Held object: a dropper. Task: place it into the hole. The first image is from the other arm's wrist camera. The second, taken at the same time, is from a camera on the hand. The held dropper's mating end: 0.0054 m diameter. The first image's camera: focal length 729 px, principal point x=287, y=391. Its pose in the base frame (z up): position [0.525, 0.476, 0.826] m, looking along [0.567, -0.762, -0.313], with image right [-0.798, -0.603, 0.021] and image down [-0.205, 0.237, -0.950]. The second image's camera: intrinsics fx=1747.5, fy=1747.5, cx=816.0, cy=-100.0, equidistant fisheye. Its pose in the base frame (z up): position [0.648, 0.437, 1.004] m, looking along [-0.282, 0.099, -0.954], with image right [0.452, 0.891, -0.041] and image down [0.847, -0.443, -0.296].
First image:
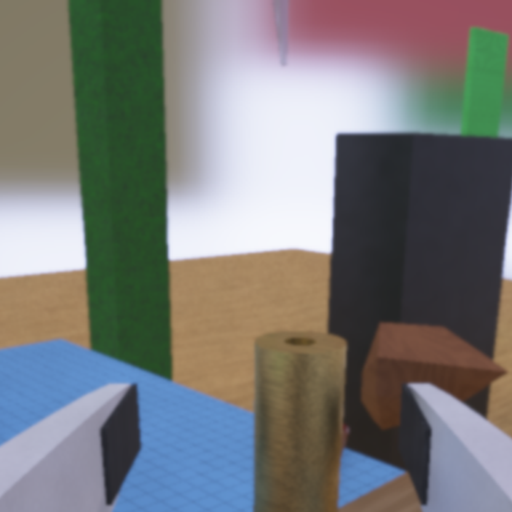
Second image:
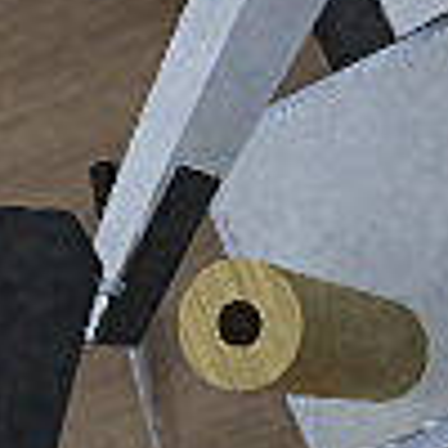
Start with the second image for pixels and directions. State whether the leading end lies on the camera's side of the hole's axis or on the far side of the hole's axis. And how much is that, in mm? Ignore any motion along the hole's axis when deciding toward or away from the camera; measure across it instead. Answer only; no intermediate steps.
Camera's side, 4.6 mm
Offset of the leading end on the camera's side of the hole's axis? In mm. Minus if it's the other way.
4.6
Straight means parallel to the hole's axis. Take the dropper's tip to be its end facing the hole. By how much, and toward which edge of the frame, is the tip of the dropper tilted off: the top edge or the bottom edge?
5° toward the top edge
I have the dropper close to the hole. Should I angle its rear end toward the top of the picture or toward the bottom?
Top
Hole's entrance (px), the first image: x=300, y=341
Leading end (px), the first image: x=284, y=65
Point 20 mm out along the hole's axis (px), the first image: x=303, y=232
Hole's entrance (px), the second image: x=239, y=324
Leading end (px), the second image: x=120, y=286
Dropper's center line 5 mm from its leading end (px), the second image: x=101, y=286
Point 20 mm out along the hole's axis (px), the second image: x=178, y=312
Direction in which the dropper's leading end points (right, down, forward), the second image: [0.00, 0.20, 0.98]
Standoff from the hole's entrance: 46.8 mm
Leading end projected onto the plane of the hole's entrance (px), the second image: x=274, y=319
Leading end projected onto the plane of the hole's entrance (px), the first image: x=278, y=344
